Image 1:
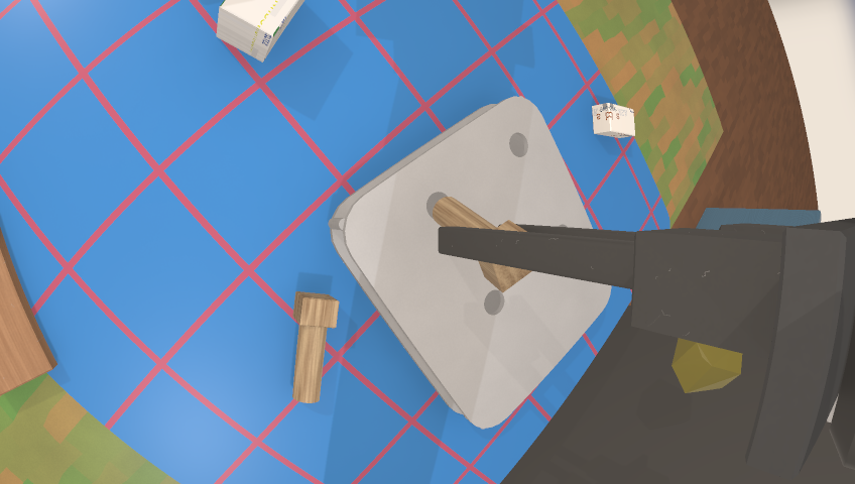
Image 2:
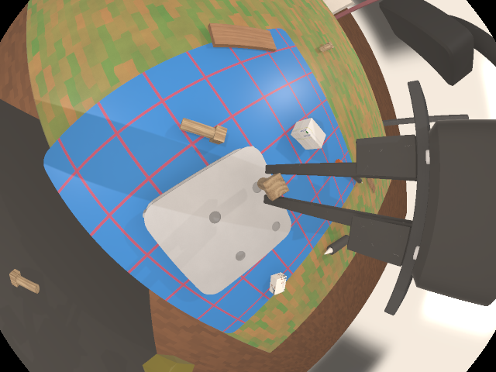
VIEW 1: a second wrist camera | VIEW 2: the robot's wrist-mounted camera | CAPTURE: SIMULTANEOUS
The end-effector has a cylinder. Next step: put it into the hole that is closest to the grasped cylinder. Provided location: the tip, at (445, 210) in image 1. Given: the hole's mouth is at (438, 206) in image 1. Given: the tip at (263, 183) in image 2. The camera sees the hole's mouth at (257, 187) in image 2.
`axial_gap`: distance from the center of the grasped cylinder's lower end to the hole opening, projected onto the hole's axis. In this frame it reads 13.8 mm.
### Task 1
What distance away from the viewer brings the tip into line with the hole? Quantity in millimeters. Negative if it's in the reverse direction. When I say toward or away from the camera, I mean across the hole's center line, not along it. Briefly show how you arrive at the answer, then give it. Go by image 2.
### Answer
Image 2: tip at (263, 183), hole at (257, 187)
Image 1: tip at (445, 210), hole at (438, 206)
Let g be the gap along the axis, d the offset away from image 2's camera, and s the offset downward in image 2
s ≈ -4.6 mm
In image 2 it looks 5.3 mm out along the axis: 0.54 g + 0.84 d + 0.02 s = 5.3
In image 1 it looks 1.9 mm across the axis (down is positive): -1.0 d + 0.1 s = 1.9
Solving: g = 13.7 mm, d = -2.4 mm
=> 2.4

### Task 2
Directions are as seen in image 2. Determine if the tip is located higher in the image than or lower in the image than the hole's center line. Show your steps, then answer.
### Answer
Tip at (263, 183), hole at (257, 187)
Gap along the axis ≈ 13.8 mm
Pushed straight in, it lands at (256, 182)
Its miss has a component of 4.3 px toward the top of the picture
Scale that way ≈ 0.94 px/mm
Offset = 4.3 / 0.94 = 4.6 mm
=> higher

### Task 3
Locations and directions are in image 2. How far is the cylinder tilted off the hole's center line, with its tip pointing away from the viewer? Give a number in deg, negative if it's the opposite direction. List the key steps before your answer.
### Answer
If it were straight, the cylinder would be seen about 34° from end-on
It's seen about 13° from end-on
Its tail end leans 34 - 13 = 21° toward the viewer, so its tip points away from the viewer
=> 21

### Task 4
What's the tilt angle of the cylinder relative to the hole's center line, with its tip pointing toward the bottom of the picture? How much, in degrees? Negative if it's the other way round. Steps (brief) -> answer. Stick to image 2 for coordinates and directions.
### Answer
Tip at (263, 183)
30 mm back along its center line: (270, 185)
If it were straight, that would be at (282, 185)
The difference has a component of 1.4 px toward the bottom of the picture
At about 1.18 px/mm, that's 1.4 / 1.18 = 1.2 mm
Its tail end leans asin(1.2 / 30) = 2° that way, so its tip points toward the top of the picture
=> -2
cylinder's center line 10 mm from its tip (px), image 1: (458, 220)
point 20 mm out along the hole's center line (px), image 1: (464, 205)
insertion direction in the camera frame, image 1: [-0.48, -0.06, 0.88]
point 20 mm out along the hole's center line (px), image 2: (268, 188)
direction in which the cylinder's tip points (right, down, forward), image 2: [-0.13, -0.07, 0.99]
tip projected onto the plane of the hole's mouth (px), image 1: (429, 210)

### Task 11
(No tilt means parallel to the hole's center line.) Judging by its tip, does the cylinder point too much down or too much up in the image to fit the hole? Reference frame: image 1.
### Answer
up
